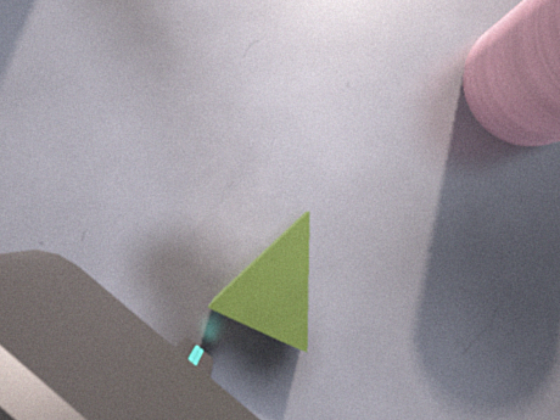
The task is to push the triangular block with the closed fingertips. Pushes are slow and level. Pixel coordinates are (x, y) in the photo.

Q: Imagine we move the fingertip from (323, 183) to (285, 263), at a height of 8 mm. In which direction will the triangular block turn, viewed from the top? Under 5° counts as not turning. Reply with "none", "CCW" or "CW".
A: none
